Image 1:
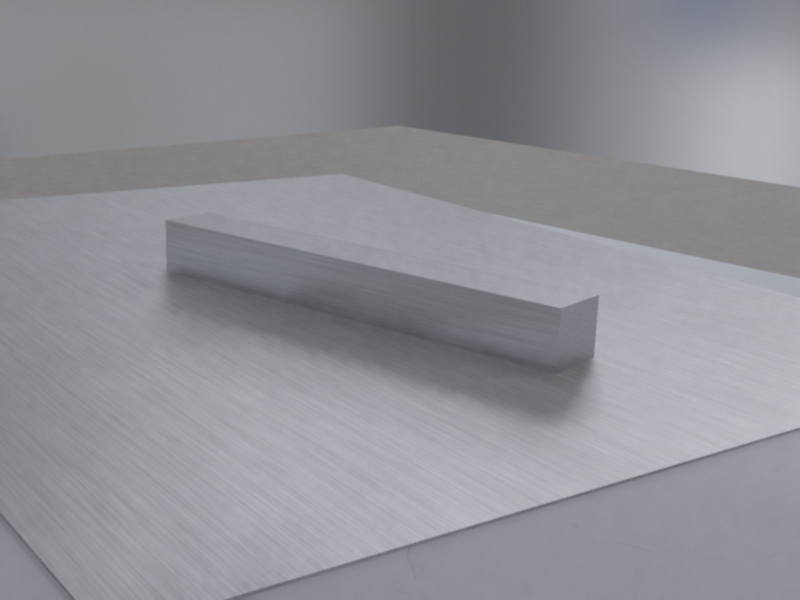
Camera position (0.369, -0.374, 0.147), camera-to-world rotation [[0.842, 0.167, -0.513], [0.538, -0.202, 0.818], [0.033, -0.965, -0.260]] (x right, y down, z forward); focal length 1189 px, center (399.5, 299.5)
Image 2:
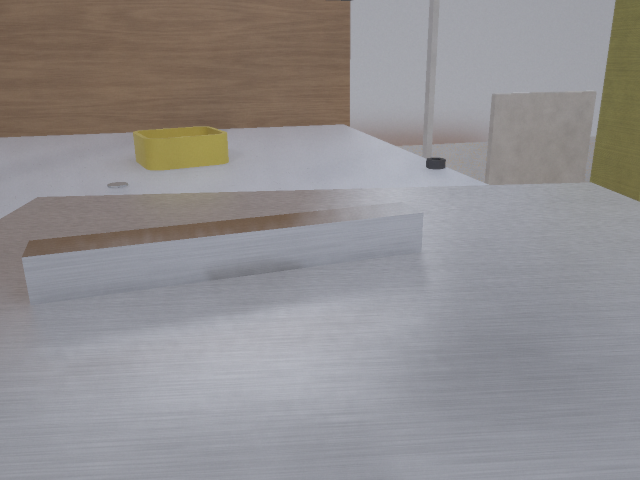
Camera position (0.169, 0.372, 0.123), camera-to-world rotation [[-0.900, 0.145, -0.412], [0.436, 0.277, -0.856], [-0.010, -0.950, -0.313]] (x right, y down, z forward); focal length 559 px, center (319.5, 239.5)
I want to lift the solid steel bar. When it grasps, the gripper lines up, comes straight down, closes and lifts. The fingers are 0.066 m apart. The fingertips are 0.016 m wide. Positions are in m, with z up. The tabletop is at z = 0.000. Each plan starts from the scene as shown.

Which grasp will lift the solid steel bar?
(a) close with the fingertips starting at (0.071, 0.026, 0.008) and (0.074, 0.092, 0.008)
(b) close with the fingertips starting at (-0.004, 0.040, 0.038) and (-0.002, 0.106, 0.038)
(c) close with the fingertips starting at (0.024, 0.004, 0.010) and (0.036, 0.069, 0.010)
(a)

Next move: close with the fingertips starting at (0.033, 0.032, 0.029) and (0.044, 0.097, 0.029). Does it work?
No

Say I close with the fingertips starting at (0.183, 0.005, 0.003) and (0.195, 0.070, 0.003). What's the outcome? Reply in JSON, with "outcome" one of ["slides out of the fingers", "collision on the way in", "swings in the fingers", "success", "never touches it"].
{"outcome": "swings in the fingers"}

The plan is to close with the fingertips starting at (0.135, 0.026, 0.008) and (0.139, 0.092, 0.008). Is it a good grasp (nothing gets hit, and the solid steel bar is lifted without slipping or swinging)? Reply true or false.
false

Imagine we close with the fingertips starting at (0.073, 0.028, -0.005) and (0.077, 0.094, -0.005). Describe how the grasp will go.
A finger hits the table on the way in.

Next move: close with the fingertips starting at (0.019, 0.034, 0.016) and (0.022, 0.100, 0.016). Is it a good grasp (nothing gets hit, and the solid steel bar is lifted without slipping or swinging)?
No.
